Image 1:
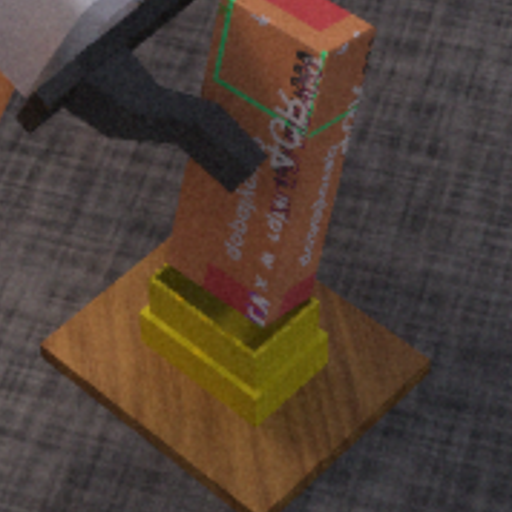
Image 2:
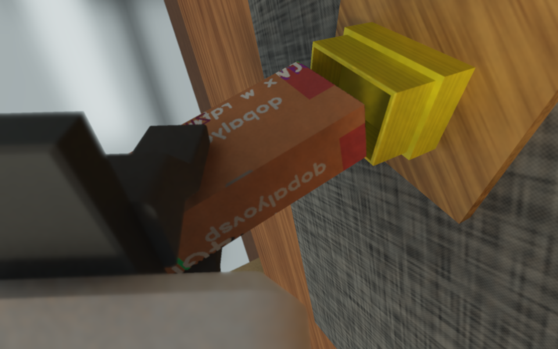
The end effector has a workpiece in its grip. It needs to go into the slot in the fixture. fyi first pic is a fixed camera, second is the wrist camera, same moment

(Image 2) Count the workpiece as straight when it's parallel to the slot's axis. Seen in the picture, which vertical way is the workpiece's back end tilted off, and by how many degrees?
Down, 12.7°

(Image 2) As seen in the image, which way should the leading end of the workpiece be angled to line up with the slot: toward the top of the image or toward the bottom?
bottom

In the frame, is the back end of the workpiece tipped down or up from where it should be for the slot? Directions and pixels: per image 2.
down

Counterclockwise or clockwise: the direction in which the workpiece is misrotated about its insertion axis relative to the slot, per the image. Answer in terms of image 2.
counterclockwise

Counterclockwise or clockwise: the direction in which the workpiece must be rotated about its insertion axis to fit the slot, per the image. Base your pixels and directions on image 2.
clockwise

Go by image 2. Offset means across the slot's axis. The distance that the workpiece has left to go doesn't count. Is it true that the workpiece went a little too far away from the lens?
Yes

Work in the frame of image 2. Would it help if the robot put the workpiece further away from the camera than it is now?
No

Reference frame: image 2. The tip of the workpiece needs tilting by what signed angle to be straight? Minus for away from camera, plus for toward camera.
-9.6°

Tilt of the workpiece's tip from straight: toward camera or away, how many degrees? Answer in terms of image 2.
Toward, 9.6°

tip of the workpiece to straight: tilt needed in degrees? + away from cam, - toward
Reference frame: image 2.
+9.6°
